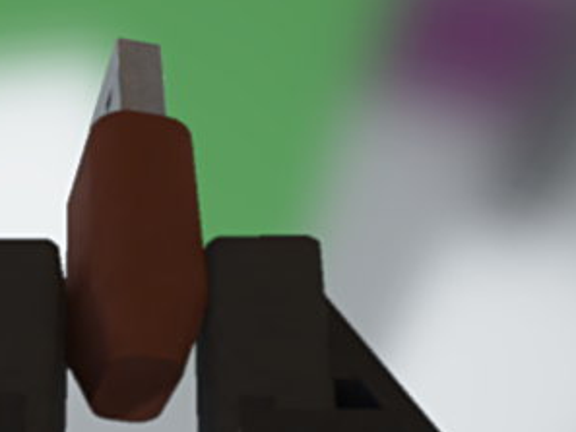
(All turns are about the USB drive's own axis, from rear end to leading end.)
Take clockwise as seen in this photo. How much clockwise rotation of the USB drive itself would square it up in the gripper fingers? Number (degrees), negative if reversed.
-16
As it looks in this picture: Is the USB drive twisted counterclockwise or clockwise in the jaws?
Clockwise
